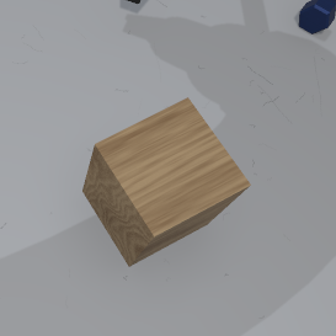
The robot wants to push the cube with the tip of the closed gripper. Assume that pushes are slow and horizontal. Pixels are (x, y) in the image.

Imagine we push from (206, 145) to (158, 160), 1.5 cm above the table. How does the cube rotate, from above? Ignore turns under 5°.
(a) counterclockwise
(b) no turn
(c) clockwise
a

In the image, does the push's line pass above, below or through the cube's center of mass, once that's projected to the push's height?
Above it

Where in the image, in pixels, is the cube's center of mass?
(156, 188)
